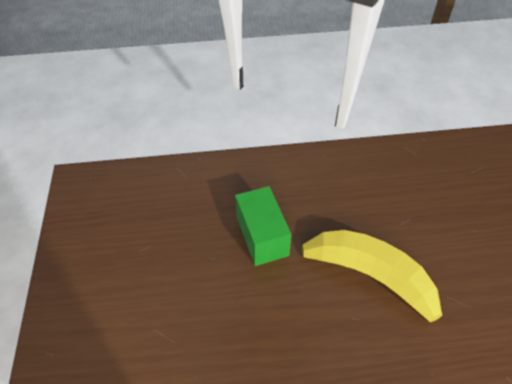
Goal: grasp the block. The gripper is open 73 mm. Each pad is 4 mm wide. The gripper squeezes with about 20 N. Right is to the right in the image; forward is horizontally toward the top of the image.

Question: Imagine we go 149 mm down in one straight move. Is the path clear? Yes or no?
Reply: No
